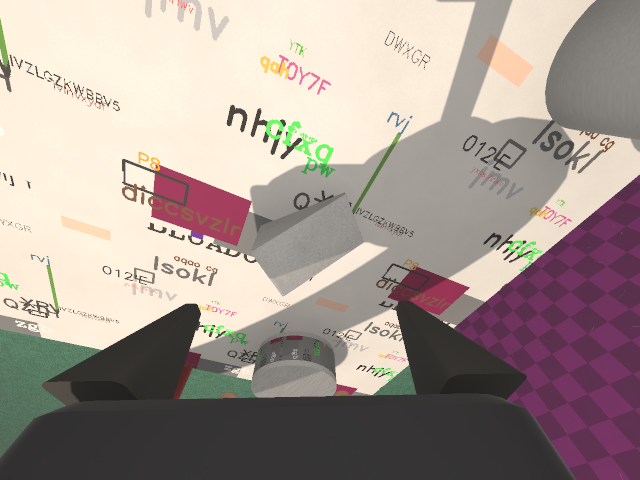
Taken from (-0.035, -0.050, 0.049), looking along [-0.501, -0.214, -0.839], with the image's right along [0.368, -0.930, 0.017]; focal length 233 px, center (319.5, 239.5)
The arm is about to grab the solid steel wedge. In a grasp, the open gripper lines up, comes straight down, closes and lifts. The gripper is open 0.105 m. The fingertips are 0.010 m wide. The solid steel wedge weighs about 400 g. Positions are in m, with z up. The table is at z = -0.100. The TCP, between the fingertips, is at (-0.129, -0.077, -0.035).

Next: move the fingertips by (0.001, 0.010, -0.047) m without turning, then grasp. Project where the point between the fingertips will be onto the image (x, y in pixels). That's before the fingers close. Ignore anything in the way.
(289, 248)

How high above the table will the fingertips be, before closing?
0.018 m

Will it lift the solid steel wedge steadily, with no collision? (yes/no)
no

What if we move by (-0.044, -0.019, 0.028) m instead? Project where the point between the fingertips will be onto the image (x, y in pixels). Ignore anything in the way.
(302, 408)

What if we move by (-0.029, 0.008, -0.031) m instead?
(276, 296)
